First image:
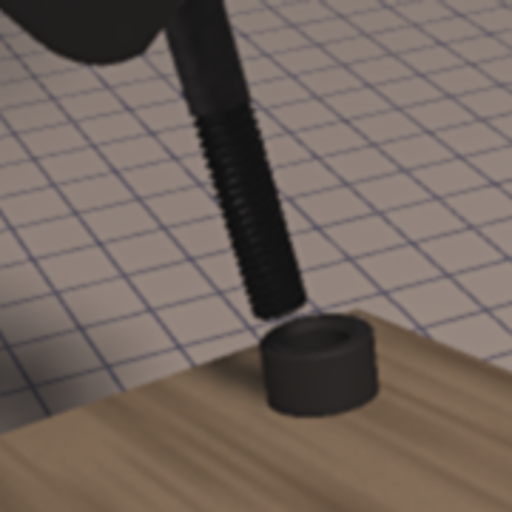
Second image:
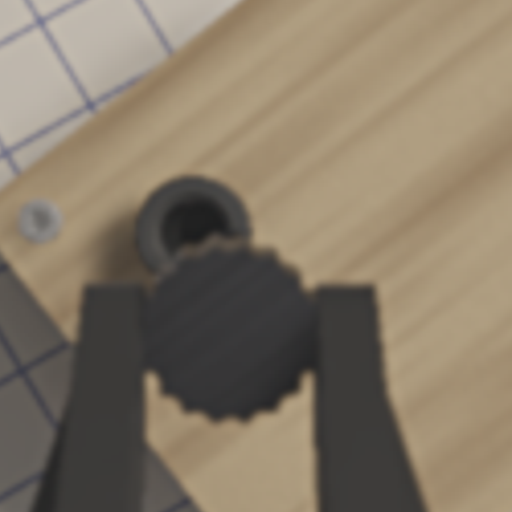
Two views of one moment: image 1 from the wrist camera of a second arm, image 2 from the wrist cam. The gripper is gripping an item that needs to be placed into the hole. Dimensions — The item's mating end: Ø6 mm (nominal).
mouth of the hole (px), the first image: [315, 333]
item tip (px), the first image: [280, 307]
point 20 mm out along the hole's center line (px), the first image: [291, 130]
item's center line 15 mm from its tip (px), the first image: [235, 157]
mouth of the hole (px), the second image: [191, 232]
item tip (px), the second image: [229, 258]
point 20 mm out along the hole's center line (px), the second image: [172, 231]
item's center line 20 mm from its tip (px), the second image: [229, 293]
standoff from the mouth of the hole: 5 mm
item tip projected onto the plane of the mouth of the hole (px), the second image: [232, 257]
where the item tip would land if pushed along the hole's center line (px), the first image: [286, 351]

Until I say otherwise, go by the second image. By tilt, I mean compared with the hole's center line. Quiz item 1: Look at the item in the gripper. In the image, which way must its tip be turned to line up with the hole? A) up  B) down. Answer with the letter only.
B

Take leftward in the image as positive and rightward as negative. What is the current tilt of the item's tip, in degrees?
4°

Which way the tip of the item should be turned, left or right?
It should be turned to the right.

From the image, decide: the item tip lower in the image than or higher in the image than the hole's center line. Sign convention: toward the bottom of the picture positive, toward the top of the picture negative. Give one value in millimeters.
+3

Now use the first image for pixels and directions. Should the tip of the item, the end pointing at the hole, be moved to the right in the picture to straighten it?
No

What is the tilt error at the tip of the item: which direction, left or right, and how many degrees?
Right, 9°
